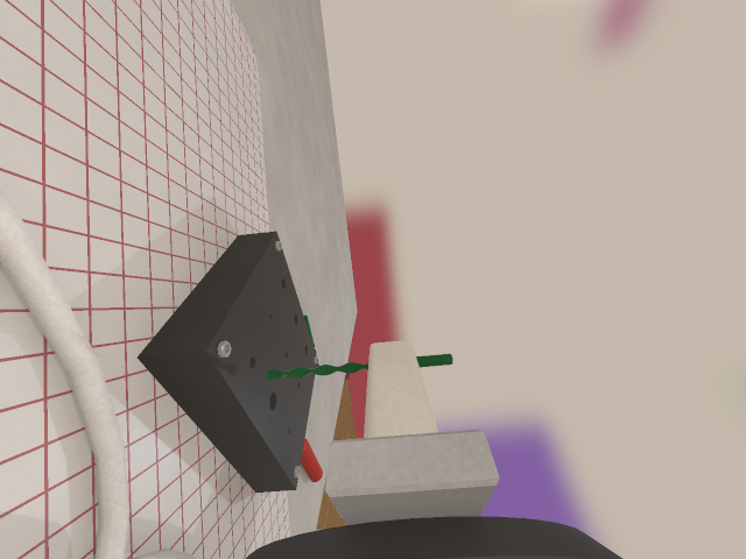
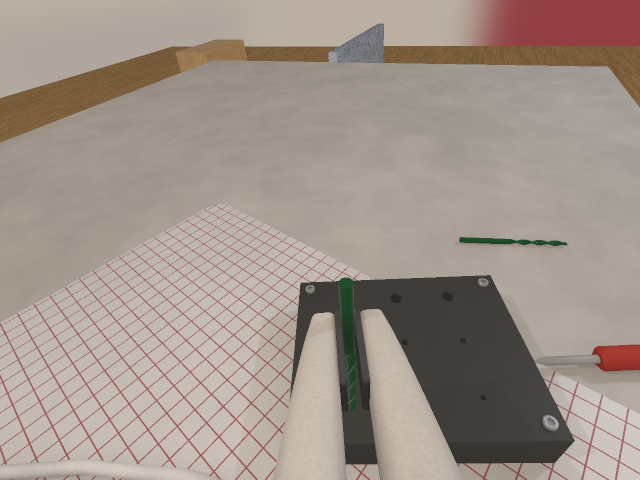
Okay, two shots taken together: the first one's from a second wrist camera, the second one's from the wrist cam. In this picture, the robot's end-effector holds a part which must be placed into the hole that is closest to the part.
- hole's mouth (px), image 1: (252, 362)
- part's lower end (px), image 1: (268, 374)
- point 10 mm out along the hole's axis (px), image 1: (279, 360)
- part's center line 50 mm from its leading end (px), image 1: (412, 362)
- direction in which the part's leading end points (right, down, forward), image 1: [-0.99, 0.10, 0.03]
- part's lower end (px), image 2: (351, 406)
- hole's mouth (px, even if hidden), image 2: (349, 400)
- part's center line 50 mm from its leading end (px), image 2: (347, 317)
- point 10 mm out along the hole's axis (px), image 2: (349, 387)
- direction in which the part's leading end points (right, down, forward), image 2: [0.07, 0.78, 0.62]
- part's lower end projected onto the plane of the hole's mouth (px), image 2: (352, 416)
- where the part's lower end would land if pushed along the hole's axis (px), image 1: (247, 376)
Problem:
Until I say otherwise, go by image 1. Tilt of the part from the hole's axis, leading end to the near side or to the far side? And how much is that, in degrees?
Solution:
0°
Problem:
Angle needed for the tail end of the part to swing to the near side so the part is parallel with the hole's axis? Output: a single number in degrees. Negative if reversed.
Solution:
0
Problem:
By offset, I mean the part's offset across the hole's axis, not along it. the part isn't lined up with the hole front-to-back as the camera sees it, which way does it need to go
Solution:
back, away from the camera
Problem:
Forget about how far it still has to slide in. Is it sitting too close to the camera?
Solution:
Yes
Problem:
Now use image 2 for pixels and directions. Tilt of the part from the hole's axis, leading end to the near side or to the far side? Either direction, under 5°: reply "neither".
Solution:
neither
